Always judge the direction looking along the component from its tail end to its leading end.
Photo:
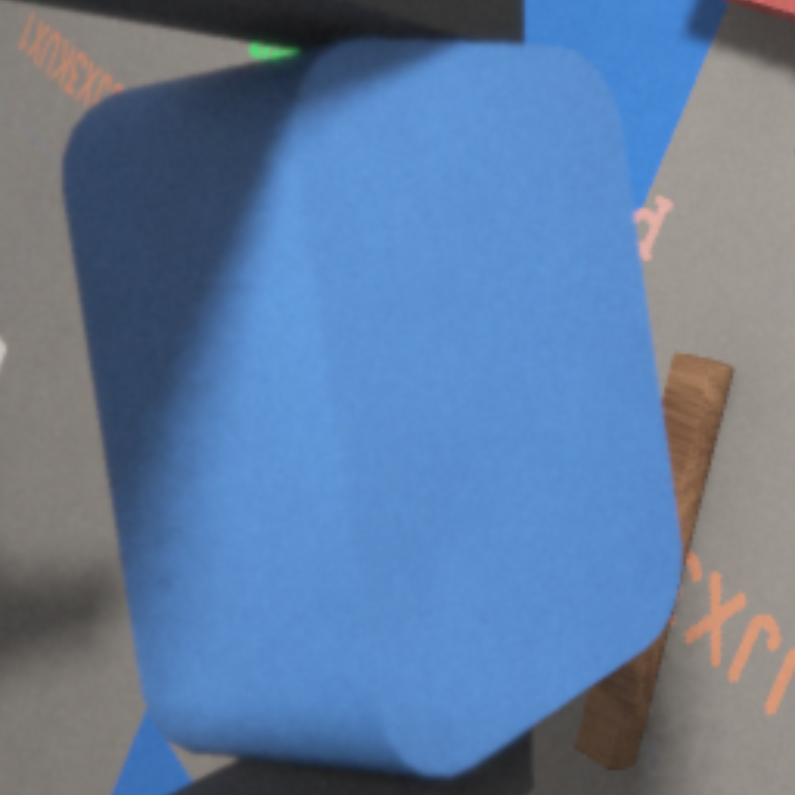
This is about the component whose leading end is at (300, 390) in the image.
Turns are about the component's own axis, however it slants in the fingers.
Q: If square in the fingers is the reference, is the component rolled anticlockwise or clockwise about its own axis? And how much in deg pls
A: Anticlockwise, 6 degrees
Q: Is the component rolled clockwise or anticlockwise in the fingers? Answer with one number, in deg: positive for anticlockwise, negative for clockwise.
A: 6
